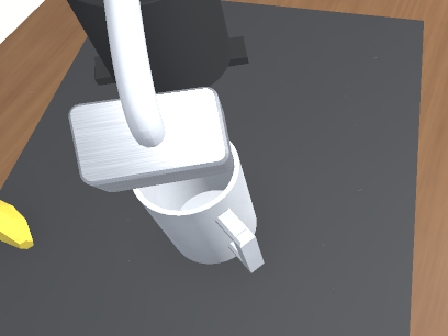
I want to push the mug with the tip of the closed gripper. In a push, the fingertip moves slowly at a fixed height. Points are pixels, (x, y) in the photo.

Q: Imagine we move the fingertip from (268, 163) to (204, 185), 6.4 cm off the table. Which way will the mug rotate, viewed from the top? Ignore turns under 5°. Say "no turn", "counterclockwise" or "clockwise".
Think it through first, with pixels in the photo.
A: In the photo, it goes mostly left.
The center of mass is at (208, 209). Projected to the push's height, it's at (197, 187).
The push's line passes through the center of mass.
Pushing left, through the center of mass, slides it with almost no turn.
Answer: no turn
